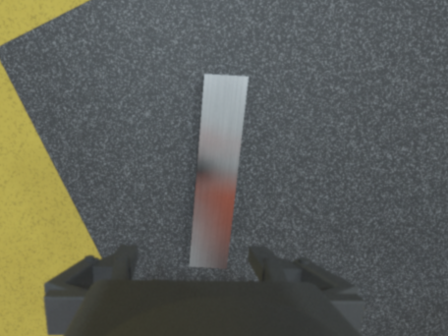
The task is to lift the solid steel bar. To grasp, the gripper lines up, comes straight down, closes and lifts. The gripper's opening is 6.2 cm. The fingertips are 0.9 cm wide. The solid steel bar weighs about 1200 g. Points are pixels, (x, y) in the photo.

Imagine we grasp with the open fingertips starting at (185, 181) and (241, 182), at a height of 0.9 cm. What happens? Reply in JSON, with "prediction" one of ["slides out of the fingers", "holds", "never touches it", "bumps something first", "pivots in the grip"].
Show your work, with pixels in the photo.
Way in: clear.
The fingers overlap it by 0.7 cm from their tips.
Width at the pads: 4.4 cm
Once gripped, the pads press on it head-on.
Weight: about 1200 g
Center of mass: (215, 177), 0.5 cm horizontally from the middle of where it's gripped
The pads can hold that.
Answer: {"prediction": "holds"}
